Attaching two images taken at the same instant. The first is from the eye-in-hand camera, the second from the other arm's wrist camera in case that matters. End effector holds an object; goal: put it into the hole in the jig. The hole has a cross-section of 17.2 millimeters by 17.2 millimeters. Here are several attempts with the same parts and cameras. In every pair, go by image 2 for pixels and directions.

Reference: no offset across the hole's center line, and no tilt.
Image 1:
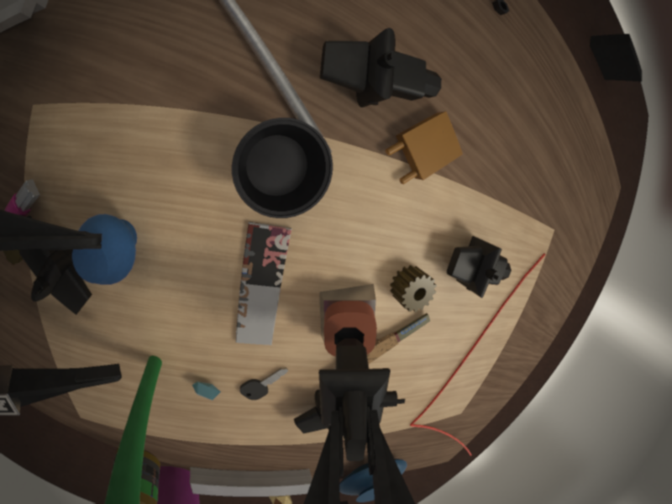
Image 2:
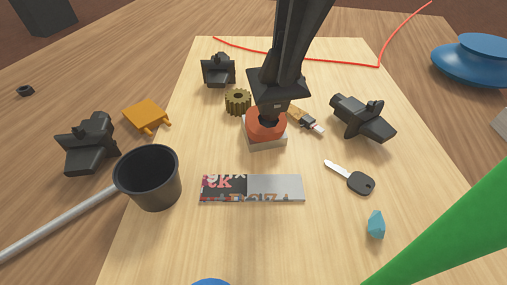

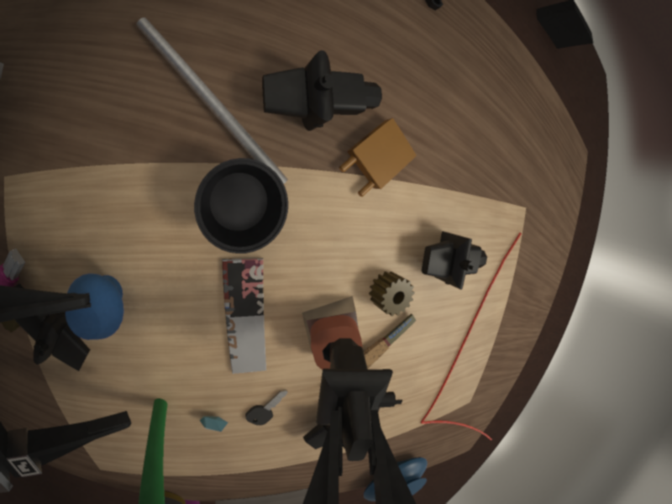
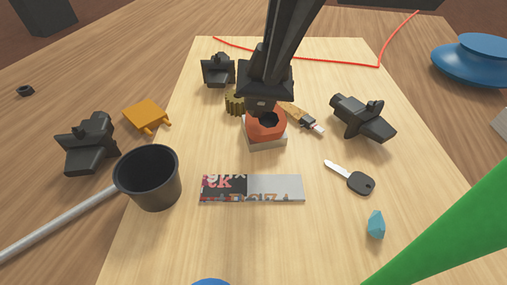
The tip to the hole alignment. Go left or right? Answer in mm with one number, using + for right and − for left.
11.0
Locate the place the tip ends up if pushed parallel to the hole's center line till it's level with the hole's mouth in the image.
(255, 116)

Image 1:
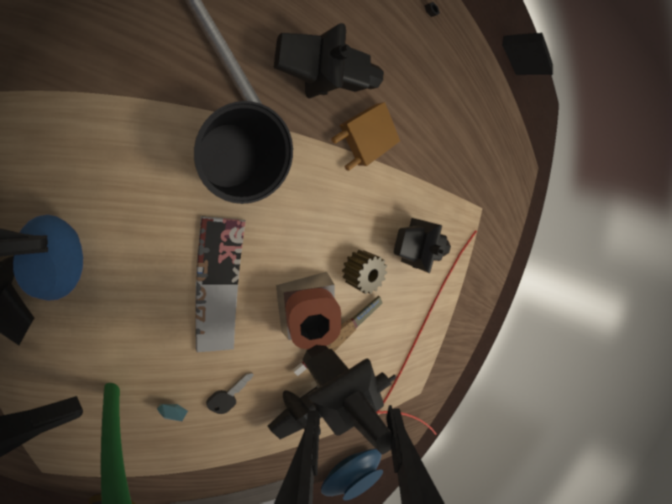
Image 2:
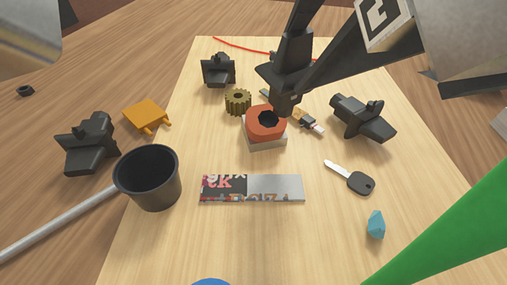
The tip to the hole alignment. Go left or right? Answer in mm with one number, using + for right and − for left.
-9.2
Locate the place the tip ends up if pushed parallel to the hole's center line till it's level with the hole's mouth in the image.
(279, 120)

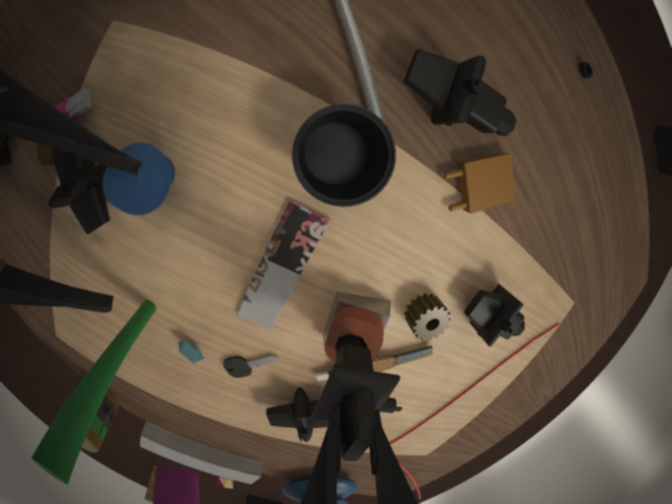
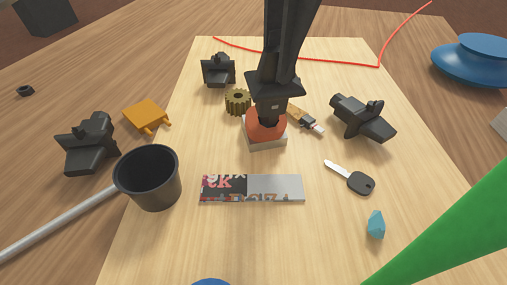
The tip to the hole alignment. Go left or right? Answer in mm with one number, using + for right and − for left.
-0.3
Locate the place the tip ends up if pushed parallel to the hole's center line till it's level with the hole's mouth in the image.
(268, 119)
